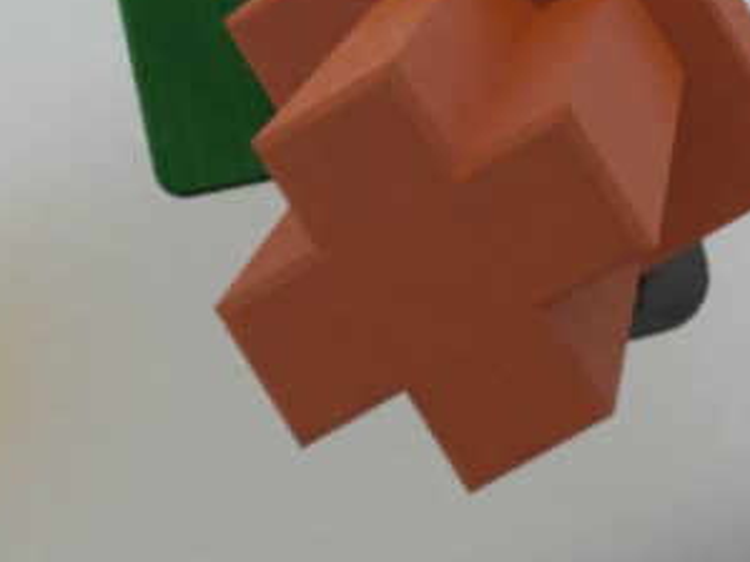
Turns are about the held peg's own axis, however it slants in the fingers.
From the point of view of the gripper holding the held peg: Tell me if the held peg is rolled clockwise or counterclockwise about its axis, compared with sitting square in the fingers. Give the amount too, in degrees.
17° clockwise
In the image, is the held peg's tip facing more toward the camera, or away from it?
toward
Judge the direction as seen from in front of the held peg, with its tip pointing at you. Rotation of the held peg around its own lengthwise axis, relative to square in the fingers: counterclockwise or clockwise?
counterclockwise
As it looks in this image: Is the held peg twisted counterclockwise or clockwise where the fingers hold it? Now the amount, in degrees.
17° counterclockwise
